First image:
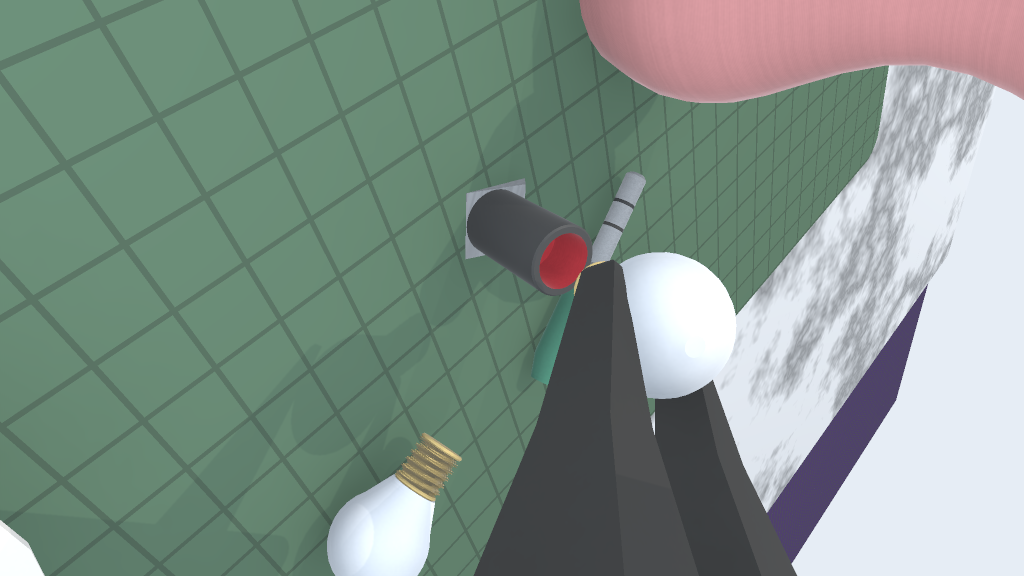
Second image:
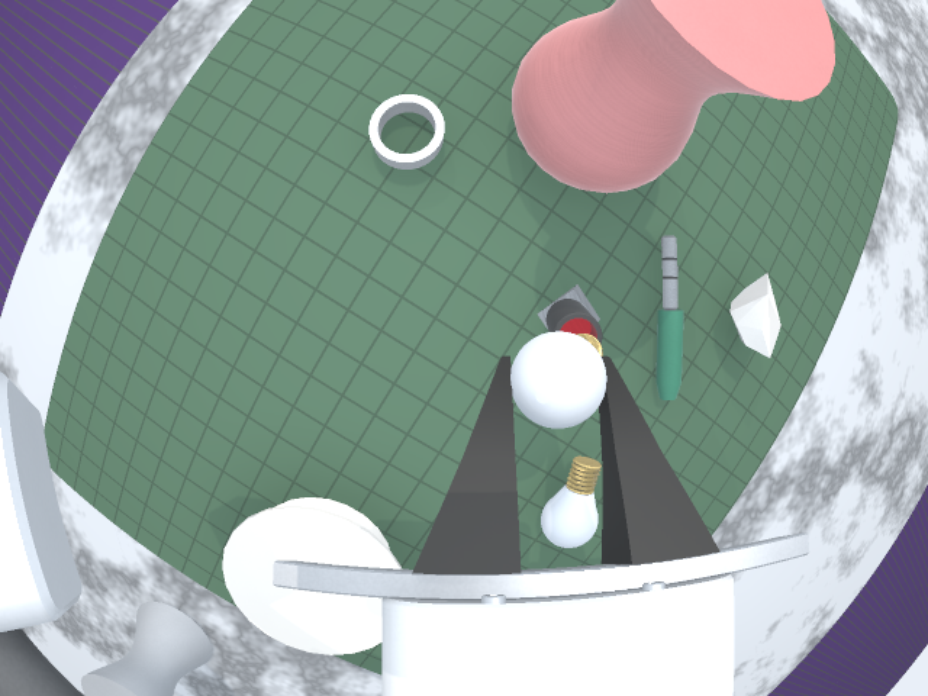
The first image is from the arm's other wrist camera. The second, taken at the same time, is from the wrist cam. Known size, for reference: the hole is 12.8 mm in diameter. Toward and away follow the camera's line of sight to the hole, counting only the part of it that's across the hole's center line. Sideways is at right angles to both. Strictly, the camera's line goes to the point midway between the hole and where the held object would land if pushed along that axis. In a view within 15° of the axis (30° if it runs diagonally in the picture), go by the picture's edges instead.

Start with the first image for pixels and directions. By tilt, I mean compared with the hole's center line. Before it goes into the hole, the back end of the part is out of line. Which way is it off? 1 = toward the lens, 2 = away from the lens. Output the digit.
1

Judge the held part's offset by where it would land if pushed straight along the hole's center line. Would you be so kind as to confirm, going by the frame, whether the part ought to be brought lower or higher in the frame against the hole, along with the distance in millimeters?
Higher, 1.1 mm

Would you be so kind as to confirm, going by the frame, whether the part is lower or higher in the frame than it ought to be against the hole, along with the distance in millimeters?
Lower, 1.1 mm
